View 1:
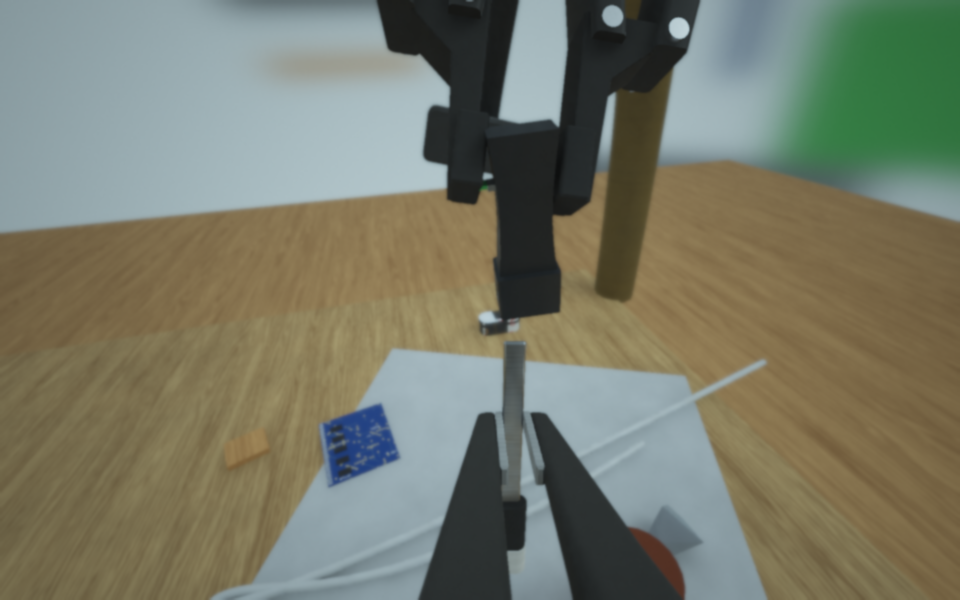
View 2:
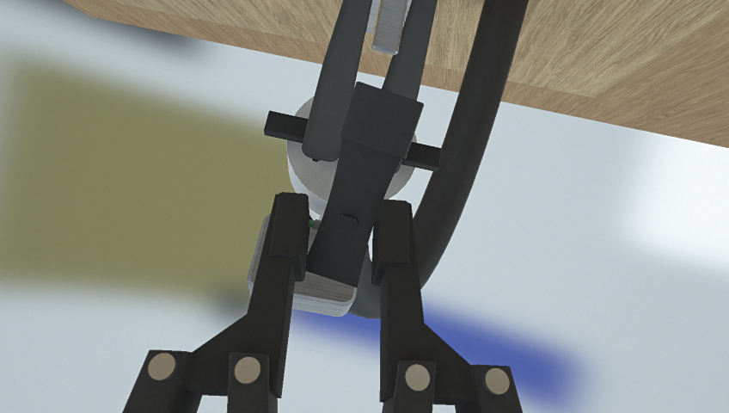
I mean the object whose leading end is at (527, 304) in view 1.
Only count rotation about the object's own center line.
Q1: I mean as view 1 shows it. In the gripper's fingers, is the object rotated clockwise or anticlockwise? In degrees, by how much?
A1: anticlockwise, 5°
